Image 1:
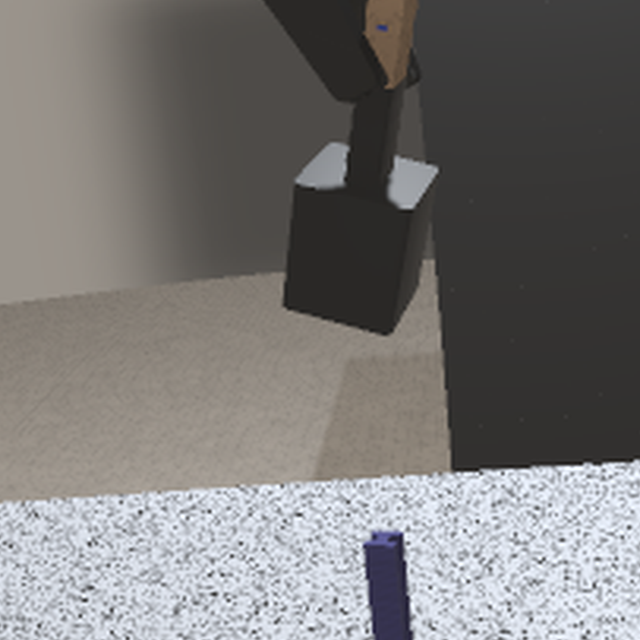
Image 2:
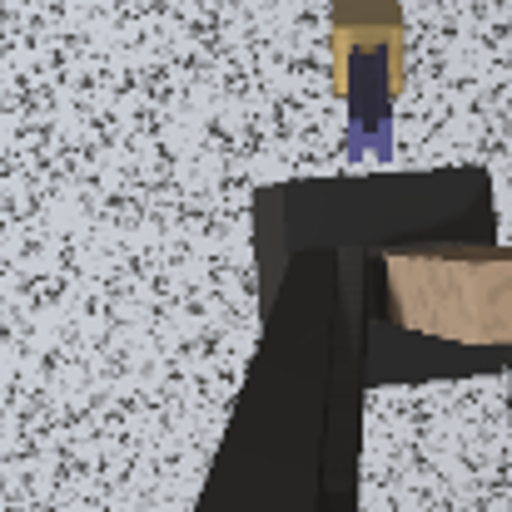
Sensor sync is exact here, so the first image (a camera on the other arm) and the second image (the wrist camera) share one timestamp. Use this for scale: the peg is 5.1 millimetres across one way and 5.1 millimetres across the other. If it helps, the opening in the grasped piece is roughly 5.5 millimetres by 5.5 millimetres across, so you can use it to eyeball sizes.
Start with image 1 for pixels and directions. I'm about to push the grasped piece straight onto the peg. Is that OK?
No. Swing the grasped piece's tail end 12 deg to the left and 17 deg further from the camera, pivoting on its leading end. Move the grasped piece 0.9 mm to the right and 2.8 mm nearer to the camera. Then slide it straight on.
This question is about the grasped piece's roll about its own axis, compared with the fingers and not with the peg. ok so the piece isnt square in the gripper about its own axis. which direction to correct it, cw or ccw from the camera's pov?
cw
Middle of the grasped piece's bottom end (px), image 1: (351, 297)
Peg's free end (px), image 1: (383, 537)
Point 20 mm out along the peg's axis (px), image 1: (370, 419)
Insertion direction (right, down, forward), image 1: [0.11, 0.91, 0.41]
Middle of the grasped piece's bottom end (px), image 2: (348, 271)
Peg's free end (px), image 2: (370, 141)
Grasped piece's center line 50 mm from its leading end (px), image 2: (504, 294)
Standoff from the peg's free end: 38.6 mm
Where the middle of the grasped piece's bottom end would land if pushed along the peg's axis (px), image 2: (350, 156)
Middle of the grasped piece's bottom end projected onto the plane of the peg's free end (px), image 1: (377, 530)
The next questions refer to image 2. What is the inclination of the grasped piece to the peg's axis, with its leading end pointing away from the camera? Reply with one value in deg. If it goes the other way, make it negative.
18
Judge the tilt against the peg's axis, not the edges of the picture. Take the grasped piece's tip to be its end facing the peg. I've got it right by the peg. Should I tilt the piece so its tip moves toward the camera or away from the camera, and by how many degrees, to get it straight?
Tip toward the camera, 18°
